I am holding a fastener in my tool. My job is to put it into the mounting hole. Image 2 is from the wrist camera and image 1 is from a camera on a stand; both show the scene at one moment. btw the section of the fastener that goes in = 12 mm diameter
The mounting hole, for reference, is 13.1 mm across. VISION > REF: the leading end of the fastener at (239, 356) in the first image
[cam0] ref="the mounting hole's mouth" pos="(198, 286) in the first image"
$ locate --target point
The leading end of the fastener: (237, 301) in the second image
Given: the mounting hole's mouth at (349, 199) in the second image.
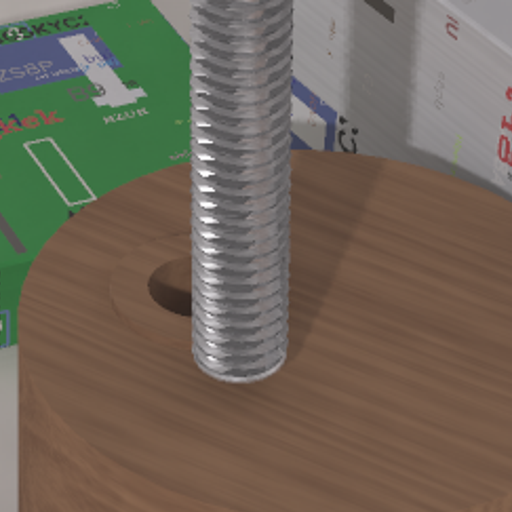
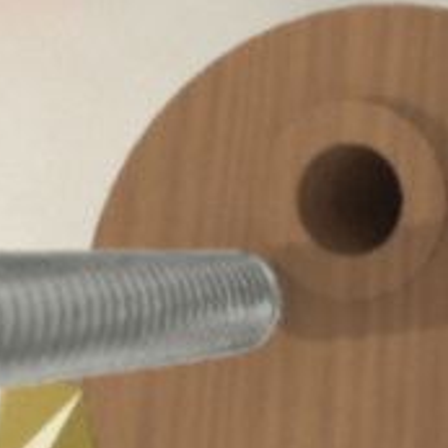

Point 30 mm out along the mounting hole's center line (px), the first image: (209, 89)
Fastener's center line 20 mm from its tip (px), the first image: (240, 225)
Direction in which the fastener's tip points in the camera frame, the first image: [0.01, 0.74, 0.67]
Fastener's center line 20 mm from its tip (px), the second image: (148, 308)
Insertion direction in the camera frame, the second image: [0.37, 0.07, 0.93]
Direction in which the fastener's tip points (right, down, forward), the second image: [0.39, 0.11, 0.91]
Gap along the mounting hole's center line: 2.2 mm
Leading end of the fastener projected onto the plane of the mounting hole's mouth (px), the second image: (245, 300)
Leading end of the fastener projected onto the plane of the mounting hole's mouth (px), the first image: (238, 369)
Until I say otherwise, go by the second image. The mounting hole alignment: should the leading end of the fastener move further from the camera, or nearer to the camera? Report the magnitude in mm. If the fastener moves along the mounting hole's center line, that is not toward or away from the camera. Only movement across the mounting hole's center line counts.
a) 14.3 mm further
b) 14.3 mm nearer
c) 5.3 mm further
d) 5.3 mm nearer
b
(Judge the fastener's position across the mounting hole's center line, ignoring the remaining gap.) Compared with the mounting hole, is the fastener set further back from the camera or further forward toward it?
Further back
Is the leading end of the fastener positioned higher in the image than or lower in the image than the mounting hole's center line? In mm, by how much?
10.2 mm lower
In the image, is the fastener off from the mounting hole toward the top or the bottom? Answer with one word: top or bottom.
bottom
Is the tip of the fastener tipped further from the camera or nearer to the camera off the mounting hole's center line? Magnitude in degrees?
1° nearer
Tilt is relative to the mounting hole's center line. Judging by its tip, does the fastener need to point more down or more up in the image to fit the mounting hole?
up
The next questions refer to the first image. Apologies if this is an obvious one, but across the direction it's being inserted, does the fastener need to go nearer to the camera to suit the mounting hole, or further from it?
further
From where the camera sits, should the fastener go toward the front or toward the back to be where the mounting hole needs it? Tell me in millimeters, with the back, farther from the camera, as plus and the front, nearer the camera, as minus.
+16.6 mm
